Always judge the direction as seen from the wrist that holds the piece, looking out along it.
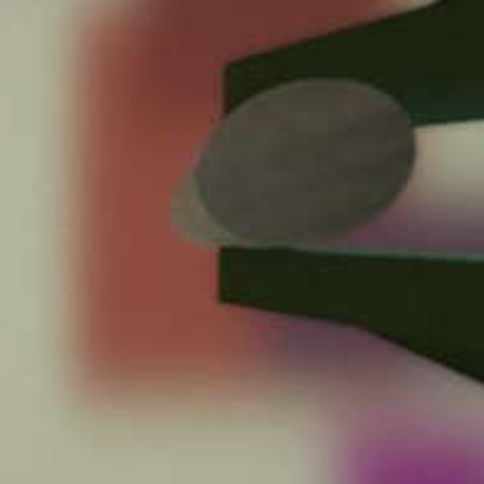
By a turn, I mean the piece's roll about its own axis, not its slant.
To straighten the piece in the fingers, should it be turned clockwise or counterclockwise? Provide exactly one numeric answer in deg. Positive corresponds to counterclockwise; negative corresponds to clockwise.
-19
